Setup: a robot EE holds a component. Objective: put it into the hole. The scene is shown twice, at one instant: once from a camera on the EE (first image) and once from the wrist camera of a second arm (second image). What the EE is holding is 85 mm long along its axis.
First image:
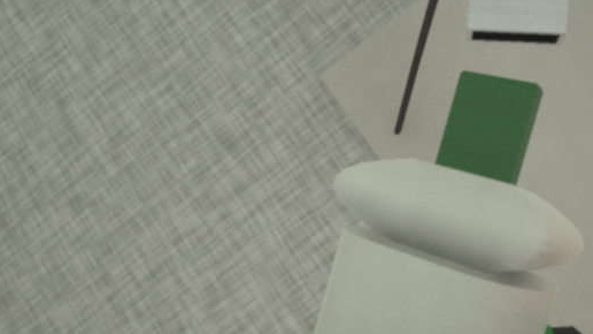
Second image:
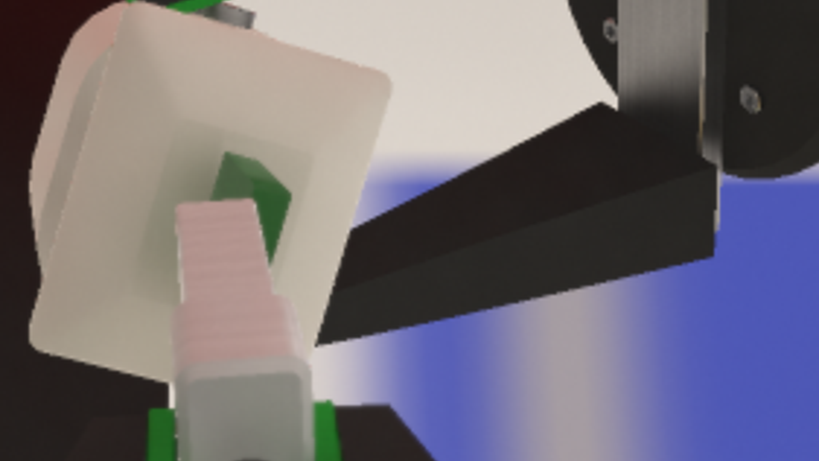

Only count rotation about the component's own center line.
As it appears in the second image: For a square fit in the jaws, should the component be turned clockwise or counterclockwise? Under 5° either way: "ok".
Counterclockwise

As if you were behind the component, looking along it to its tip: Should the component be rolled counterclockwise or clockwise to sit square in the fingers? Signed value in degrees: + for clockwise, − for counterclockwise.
26.6

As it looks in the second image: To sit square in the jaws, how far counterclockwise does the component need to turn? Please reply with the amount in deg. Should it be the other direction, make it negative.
26.6

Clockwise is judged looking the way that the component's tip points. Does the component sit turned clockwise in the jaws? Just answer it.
No
